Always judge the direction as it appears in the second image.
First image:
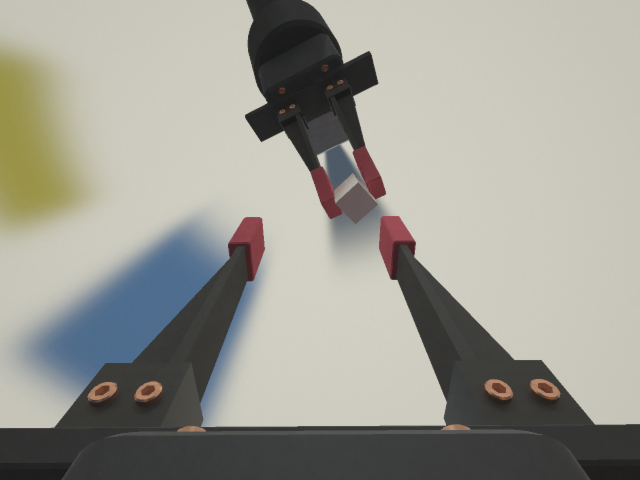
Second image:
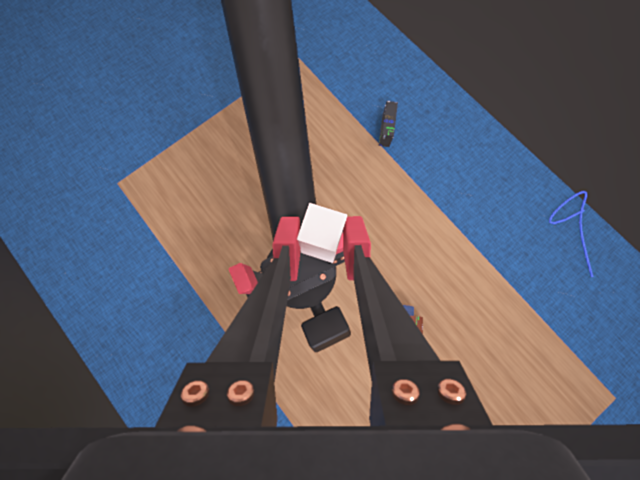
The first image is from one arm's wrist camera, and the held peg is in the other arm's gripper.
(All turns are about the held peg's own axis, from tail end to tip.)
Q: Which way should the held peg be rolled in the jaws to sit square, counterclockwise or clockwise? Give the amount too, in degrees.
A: 19 deg counterclockwise

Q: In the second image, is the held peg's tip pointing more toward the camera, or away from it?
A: away
